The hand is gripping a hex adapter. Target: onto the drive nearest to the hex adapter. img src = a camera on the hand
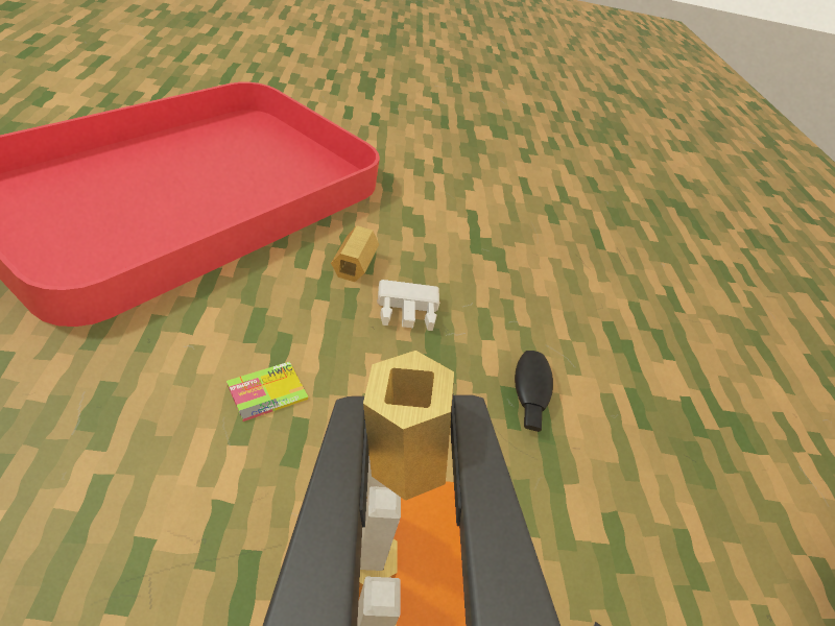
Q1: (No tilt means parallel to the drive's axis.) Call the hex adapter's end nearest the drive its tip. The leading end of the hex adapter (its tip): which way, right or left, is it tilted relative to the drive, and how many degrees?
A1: Right, 9.4°

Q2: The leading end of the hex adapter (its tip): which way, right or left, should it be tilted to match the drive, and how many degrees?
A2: Left, 9.4°

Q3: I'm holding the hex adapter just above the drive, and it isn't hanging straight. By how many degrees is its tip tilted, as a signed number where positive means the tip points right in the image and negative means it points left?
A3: 9.4°

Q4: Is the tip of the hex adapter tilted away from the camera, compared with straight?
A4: Yes

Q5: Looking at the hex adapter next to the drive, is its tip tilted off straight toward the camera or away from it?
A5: Its tip is tilted off away from the camera.

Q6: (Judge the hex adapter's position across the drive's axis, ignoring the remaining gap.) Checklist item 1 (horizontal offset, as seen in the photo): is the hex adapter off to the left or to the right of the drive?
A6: Right

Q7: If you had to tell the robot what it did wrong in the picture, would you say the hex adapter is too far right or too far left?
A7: I'd say it's too far right.

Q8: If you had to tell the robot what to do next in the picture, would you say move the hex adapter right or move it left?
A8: I'd say move it left.

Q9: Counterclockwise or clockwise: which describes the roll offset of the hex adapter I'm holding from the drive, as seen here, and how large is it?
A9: Clockwise, 7.6°.

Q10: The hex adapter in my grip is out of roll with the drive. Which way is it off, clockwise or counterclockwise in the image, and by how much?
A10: Clockwise, by 7.6°.

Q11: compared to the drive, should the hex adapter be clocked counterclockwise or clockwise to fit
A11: counterclockwise

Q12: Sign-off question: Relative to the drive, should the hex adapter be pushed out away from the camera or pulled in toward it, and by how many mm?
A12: Out away from the camera, 2.6 mm

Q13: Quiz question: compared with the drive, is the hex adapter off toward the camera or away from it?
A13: Toward it
